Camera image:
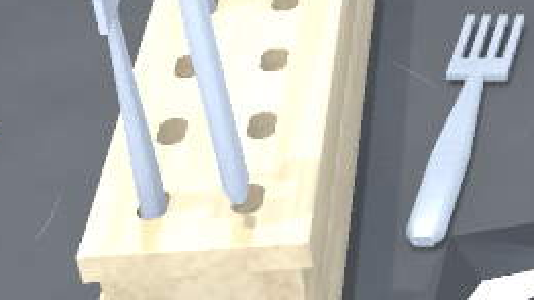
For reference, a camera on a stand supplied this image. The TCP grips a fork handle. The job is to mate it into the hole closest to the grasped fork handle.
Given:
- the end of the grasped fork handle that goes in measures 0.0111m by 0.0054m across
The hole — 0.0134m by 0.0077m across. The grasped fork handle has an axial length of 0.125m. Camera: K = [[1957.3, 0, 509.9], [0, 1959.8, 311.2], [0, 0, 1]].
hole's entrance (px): (248, 198)
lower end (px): (239, 197)
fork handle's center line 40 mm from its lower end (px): (203, 46)
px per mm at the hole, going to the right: 4.1
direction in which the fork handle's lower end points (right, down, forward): [0.14, 0.84, 0.53]
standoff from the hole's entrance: 6 mm
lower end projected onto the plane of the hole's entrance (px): (243, 217)
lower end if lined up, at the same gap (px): (244, 178)
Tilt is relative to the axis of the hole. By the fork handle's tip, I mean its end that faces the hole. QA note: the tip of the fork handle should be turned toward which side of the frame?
Left
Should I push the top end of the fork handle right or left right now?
Right
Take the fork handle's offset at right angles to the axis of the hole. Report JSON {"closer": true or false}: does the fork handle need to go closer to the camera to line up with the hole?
{"closer": false}
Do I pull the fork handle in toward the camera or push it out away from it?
Push it out away from the camera, 8 mm.
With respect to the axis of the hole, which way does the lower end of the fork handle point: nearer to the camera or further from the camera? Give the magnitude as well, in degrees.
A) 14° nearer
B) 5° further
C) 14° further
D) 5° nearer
D
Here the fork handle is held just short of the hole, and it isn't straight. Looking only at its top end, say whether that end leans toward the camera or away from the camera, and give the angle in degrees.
Away from the camera, 5°
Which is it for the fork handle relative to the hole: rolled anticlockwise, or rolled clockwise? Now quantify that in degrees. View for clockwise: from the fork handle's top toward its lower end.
0°
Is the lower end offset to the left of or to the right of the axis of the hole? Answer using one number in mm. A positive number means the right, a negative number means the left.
-2
